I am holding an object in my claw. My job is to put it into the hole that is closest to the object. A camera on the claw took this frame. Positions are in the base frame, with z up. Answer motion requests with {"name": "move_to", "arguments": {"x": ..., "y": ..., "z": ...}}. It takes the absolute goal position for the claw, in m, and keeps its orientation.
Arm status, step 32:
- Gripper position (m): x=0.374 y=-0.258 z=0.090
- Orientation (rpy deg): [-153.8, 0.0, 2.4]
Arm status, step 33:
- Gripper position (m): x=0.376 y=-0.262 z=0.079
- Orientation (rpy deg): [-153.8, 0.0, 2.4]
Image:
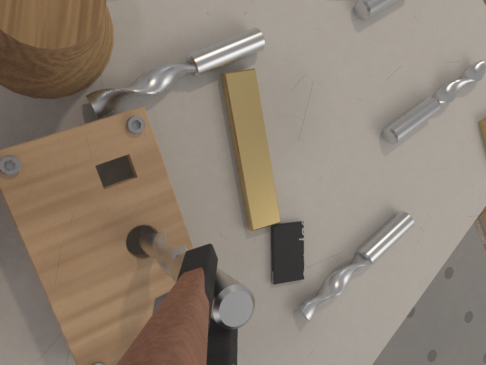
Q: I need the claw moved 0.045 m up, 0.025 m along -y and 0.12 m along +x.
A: {"name": "move_to", "arguments": {"x": 0.496, "y": -0.287, "z": 0.124}}

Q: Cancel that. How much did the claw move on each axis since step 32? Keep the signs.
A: x=0.002 y=-0.004 z=-0.011
